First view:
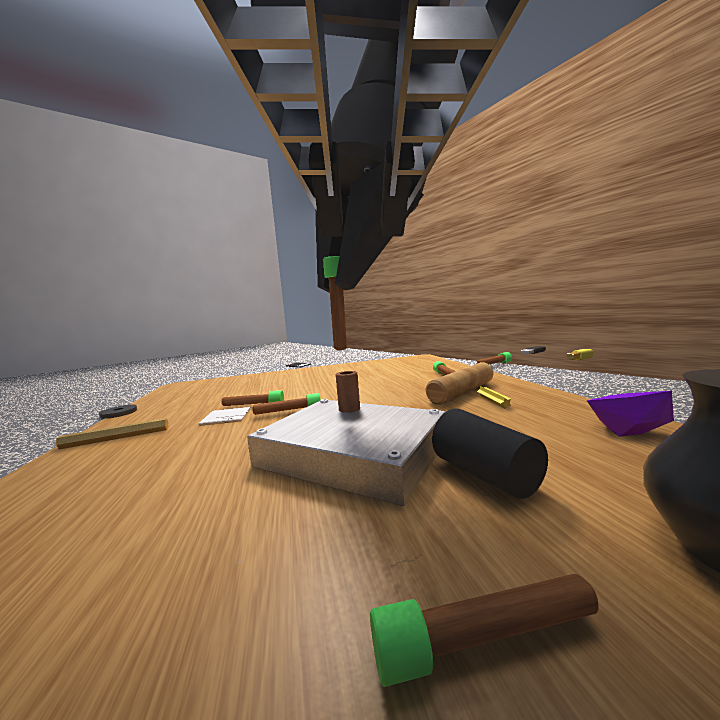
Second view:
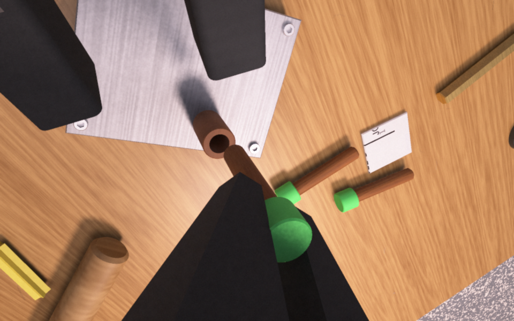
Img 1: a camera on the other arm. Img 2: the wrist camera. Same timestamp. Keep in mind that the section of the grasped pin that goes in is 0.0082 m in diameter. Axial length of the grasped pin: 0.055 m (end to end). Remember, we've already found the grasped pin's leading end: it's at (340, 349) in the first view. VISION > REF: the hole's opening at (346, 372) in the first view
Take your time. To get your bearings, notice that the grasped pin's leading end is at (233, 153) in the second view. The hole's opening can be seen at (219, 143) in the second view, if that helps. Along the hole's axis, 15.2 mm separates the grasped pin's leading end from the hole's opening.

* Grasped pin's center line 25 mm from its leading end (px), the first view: (337, 308)
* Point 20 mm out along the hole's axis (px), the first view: (343, 341)
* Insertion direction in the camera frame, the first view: [0.07, 0.99, 0.15]
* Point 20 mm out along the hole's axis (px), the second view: (232, 164)
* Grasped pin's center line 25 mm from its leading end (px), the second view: (253, 185)
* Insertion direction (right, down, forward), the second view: [-0.32, -0.42, 0.85]
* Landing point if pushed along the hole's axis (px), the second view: (223, 138)
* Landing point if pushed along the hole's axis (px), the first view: (342, 373)
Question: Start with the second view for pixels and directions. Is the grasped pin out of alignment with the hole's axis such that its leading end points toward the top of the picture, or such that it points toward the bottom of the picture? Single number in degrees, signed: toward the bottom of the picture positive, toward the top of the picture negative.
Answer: 1
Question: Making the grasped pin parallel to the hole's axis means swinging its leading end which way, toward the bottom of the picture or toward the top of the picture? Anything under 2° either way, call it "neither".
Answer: neither
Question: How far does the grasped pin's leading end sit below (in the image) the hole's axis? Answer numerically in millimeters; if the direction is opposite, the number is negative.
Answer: -2
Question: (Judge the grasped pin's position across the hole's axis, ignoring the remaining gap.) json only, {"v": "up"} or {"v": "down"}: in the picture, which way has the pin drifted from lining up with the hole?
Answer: {"v": "up"}
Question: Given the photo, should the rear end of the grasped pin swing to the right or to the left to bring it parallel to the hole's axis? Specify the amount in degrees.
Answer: 1° right
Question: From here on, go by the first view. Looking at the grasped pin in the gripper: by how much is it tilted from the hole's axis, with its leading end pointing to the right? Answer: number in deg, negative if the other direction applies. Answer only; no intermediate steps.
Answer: -1
